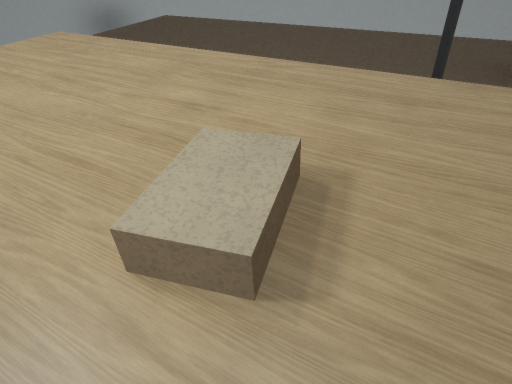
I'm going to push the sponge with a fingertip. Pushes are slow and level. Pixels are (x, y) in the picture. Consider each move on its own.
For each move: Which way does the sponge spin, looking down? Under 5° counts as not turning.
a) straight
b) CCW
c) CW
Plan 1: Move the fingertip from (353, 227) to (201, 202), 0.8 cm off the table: a
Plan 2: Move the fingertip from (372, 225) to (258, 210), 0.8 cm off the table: a
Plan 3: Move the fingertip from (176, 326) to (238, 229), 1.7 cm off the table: b
